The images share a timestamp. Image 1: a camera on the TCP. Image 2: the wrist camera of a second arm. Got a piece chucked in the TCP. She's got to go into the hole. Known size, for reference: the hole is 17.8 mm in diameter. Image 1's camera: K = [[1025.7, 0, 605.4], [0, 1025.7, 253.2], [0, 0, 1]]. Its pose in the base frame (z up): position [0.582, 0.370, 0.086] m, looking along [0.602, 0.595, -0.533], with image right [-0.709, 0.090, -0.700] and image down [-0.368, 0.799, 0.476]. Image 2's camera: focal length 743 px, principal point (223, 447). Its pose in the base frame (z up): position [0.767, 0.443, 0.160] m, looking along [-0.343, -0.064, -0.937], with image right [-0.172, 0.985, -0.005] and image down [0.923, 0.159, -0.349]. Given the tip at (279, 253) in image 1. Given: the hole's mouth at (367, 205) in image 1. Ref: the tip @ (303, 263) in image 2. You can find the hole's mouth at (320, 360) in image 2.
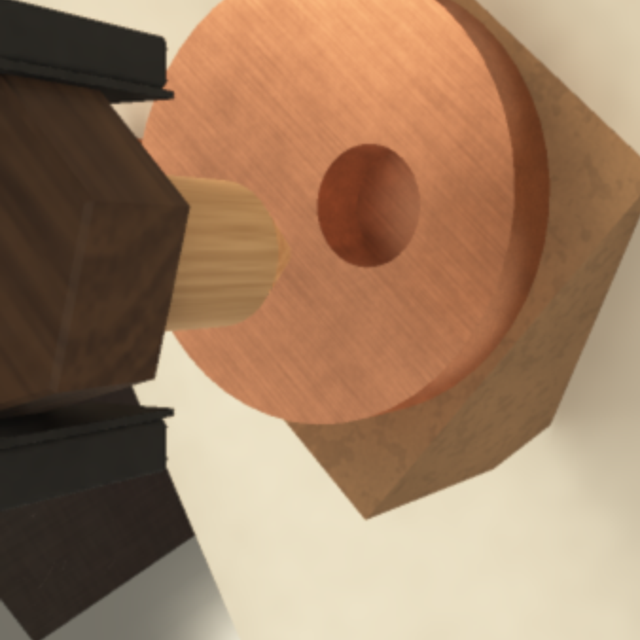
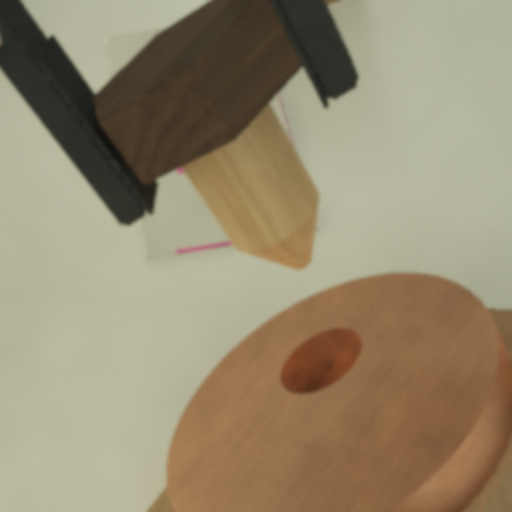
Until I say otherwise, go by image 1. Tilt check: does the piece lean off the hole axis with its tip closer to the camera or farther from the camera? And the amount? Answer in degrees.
0.0°
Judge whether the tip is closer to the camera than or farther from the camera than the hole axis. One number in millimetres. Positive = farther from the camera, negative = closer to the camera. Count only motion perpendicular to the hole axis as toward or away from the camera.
-1.5
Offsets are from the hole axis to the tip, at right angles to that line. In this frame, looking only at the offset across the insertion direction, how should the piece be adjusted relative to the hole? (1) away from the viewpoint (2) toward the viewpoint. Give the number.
1
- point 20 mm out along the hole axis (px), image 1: (271, 198)
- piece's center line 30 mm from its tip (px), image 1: (71, 253)
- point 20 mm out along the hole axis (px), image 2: (270, 284)
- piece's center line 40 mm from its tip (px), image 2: (177, 58)
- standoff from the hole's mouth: 20.0 mm
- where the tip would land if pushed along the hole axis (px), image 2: (350, 341)
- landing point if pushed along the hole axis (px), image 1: (374, 253)
